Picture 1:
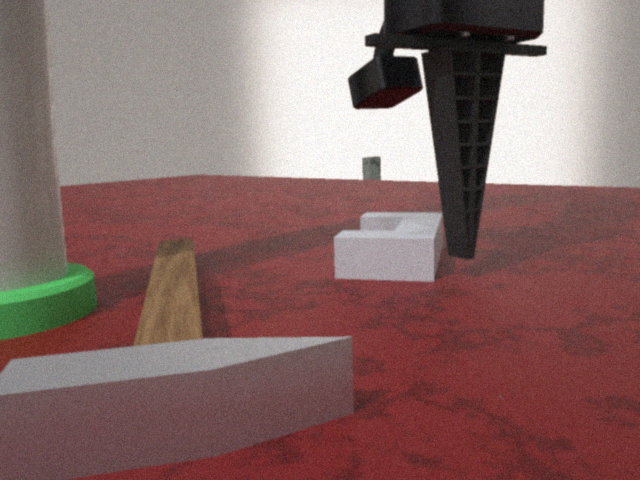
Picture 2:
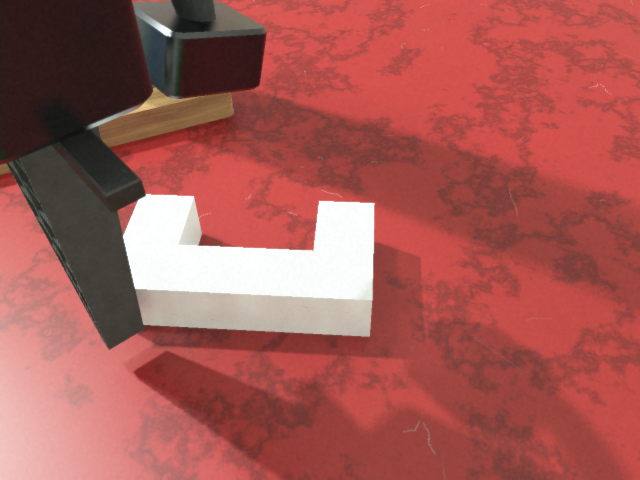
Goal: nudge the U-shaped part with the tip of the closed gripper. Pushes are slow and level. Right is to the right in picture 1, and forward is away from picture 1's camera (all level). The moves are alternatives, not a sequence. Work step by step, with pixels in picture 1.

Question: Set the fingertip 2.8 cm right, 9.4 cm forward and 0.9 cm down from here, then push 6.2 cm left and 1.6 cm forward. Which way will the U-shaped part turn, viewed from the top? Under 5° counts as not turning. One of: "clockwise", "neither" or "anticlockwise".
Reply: Center of mass: (403, 241)
Path: (467, 242) to (386, 241)
Looking along the push, its line passes 5.0 cm right of the center of mass.
Pushing on the right turns it counterclockwise.
Answer: anticlockwise

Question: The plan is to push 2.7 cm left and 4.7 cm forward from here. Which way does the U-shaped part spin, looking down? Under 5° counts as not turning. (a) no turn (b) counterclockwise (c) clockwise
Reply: Center of mass: (403, 241)
Path: (460, 257) to (406, 244)
Looking along the push, its line passes 0.4 cm left of the center of mass.
The fingertip meets that side 46° from head-on, so it slides along it, and the force ends up left of the center of mass.
That turns it clockwise.
Answer: c

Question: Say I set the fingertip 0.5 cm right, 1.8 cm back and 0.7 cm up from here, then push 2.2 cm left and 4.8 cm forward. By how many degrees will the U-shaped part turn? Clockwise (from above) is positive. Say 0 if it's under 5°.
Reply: Center of mass: (403, 241)
Path: (476, 250) to (424, 237)
Looking along the push, its line passes 0.2 cm left of the center of mass.
The fingertip meets that side 51° from head-on, so it slides along it, and the force ends up left of the center of mass.
That turns it clockwise.
Answer: 12

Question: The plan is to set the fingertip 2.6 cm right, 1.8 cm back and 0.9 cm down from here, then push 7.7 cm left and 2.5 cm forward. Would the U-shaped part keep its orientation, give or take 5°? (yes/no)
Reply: Center of mass: (403, 241)
Path: (512, 276) to (378, 270)
Looking along the push, its line passes 5.5 cm left of the center of mass.
Pushing on the left turns it clockwise.
Answer: no

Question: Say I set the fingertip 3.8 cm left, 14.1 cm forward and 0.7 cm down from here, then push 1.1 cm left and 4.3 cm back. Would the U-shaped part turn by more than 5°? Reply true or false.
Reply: Center of mass: (403, 241)
Path: (377, 232) to (369, 241)
Looking along the push, its line passes 3.1 cm right of the center of mass.
Pushing on the right turns it counterclockwise.
Answer: true
